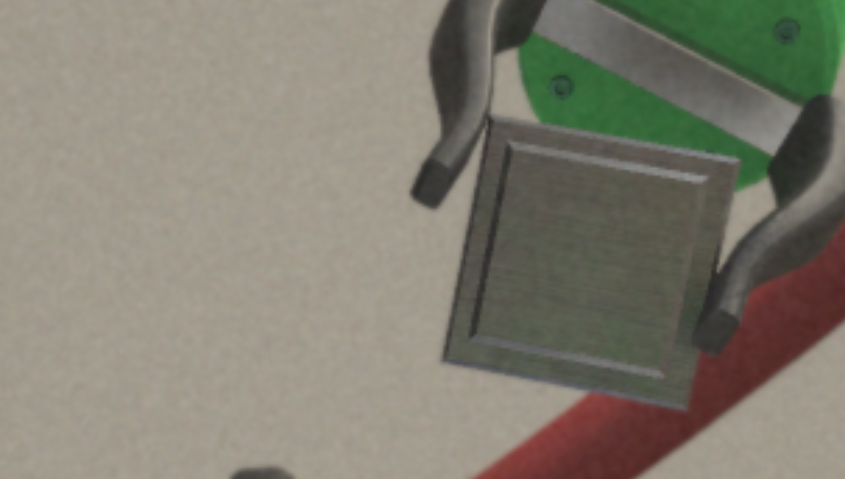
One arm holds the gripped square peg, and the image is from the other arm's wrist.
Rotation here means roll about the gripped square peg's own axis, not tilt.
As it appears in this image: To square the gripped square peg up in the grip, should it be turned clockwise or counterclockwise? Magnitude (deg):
Clockwise, 17°

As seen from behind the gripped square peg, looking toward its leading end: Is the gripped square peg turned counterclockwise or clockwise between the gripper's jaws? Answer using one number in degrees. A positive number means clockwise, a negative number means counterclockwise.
17

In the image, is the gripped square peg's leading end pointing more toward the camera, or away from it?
Toward

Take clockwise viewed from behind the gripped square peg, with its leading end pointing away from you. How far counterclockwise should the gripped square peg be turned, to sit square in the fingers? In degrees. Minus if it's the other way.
17

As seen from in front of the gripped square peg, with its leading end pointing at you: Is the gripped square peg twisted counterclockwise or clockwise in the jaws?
Counterclockwise
